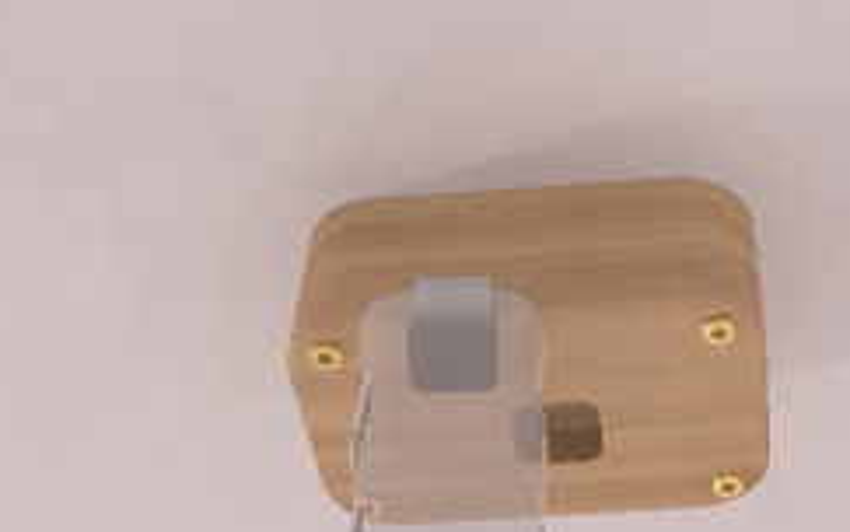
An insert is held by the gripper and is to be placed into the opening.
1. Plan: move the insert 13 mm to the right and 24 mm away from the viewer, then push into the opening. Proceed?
No. Swing the insert's back end 3° to the left and 2° toward the viewer, pivoting on its leading end. Roll it 5° anticlockwise, as seen from its back end. Then make that move, and guide it straight in.

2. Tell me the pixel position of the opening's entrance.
(557, 433)

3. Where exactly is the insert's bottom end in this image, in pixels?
(455, 305)

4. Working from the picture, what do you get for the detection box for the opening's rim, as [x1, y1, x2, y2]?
[508, 400, 605, 465]

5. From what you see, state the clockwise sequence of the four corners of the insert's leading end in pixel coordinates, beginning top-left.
(411, 278), (493, 275), (497, 332), (417, 334)

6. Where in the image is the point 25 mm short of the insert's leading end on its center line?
(450, 483)

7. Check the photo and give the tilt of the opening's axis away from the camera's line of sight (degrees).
48°

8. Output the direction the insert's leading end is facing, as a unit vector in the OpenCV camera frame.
[-0.04, -0.69, 0.72]

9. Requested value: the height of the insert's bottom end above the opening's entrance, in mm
3 mm

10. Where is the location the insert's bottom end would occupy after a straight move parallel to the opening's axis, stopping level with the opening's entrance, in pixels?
(457, 285)
